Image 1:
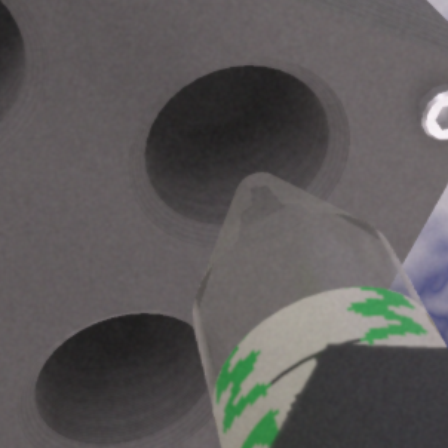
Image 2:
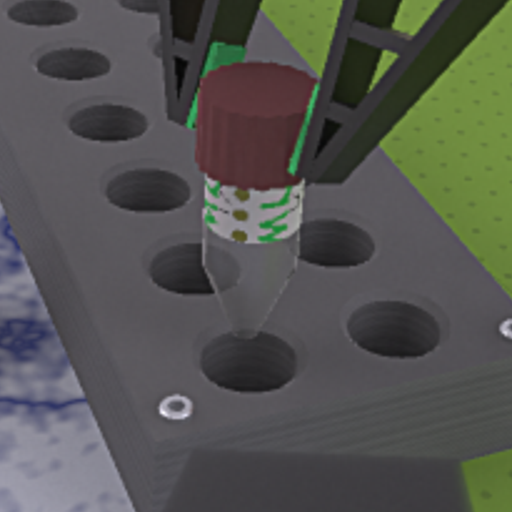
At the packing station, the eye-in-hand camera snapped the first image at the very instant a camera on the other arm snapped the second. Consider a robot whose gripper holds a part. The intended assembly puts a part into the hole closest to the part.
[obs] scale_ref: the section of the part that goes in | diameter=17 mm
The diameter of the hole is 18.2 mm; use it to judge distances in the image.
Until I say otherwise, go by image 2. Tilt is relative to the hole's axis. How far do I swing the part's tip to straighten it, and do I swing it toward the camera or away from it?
2°, away from the camera
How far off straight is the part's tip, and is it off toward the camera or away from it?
2°, toward the camera
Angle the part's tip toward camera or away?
away
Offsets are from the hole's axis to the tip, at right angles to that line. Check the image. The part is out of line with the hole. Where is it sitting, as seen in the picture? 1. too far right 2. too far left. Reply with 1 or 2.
2
